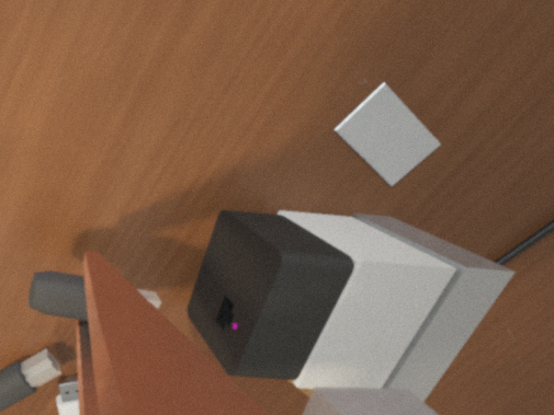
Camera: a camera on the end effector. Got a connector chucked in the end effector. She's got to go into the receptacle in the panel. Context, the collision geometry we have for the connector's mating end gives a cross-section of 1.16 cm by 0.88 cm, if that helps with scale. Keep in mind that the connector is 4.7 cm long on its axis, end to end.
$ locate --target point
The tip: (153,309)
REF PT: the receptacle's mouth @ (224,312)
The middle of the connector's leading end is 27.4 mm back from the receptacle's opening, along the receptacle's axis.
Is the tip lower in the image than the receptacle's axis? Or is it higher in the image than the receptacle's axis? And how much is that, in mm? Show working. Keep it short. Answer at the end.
Tip at (153,309), receptacle at (224,312)
Gap along the axis ≈ 27.4 mm
Pushed straight in, it lands at (223,315)
Its miss has a component of 2.3 px toward the bottom of the picture
Scale that way ≈ 2.63 px/mm
Offset = 2.3 / 2.63 = 0.9 mm
Final answer: Lower, 0.9 mm
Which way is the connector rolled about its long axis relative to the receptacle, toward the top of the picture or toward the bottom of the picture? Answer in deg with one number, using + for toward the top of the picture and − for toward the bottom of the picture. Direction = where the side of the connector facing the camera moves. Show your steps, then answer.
Across its tip, its midline runs from (148,321) to (158,296)
Matched to the receptacle, that would run from (148,321) to (158,296)
So it's rolled about 0°
Final answer: 0
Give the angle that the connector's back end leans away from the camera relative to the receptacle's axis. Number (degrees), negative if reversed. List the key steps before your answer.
Tip at (153,309)
30 mm back along its center line: (77,297)
If it were straight, that would be at (76,303)
The difference has a component of 1.0 px nearer to the camera
At about 0.6 px/mm, that's 1.0 / 0.6 = 1.7 mm
Its back end leans asin(1.7 / 30) = 3° that way, so its tip points further from the camera
Final answer: -3
